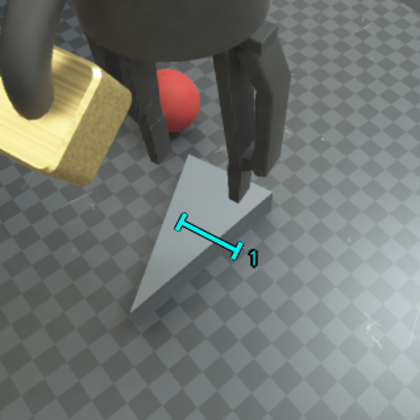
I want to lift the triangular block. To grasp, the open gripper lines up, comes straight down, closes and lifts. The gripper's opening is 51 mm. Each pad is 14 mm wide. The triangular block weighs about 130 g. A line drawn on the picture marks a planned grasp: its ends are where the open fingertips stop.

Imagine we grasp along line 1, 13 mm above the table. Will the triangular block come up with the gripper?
No
